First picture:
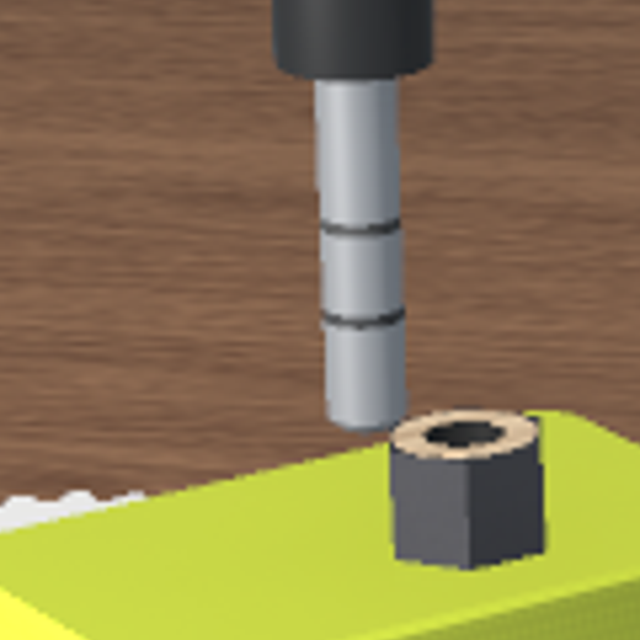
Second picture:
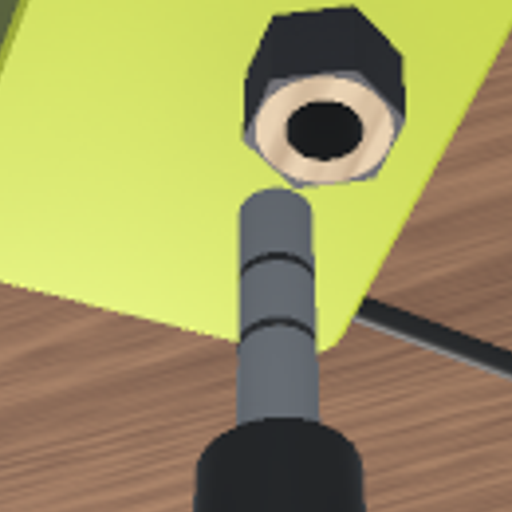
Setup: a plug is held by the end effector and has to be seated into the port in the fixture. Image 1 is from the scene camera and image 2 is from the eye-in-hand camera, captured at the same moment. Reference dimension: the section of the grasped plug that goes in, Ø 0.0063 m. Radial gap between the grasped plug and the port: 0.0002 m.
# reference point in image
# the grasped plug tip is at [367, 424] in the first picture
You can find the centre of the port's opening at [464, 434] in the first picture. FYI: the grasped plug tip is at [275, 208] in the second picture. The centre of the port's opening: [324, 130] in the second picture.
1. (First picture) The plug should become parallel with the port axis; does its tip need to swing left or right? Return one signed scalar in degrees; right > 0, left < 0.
+1

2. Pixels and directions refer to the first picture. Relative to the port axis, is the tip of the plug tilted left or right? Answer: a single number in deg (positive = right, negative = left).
-1

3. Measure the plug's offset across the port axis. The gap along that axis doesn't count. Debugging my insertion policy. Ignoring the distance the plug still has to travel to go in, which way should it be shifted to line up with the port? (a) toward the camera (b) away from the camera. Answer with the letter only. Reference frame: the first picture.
b

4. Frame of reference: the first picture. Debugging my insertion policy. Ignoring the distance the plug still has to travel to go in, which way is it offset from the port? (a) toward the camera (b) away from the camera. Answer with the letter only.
a

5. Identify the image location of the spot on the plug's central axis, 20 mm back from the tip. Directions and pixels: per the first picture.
[359, 183]

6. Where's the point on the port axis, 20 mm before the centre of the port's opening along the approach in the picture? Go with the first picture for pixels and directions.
[452, 194]

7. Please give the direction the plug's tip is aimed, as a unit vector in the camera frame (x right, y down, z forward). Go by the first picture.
[0.00, 0.94, 0.35]

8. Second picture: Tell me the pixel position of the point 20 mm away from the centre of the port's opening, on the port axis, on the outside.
[325, 294]

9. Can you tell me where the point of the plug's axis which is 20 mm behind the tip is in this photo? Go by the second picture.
[278, 377]

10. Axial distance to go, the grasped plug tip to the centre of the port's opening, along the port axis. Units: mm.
2.1 mm

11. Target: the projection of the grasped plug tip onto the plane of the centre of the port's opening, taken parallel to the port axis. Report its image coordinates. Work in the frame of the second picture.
[275, 191]

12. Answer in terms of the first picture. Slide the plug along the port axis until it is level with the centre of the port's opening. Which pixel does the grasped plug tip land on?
[369, 449]

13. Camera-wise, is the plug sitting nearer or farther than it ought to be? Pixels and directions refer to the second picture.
farther
